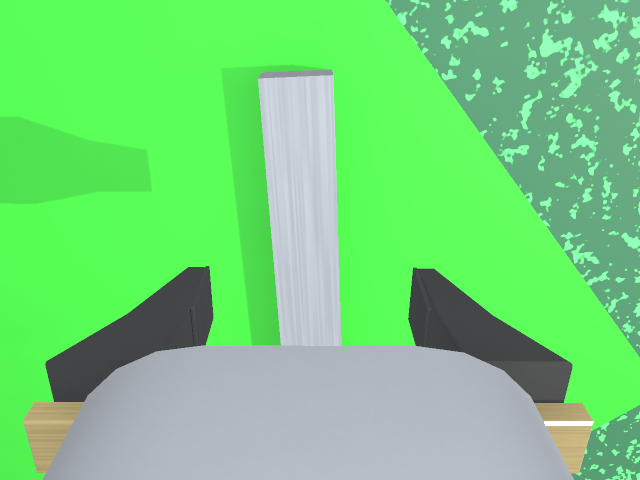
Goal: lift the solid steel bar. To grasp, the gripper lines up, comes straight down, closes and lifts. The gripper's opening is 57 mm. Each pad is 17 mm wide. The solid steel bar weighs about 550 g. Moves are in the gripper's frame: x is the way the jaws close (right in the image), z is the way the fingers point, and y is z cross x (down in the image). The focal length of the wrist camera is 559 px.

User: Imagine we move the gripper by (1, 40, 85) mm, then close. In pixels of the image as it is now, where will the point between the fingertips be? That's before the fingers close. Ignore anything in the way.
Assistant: (312, 274)

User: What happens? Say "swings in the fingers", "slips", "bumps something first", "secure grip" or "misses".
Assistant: secure grip

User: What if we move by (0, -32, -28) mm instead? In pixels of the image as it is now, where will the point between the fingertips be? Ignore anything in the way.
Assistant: (311, 231)

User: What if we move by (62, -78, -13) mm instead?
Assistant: (608, 4)

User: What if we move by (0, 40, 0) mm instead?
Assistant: (310, 403)

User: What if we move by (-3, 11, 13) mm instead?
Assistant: (302, 302)
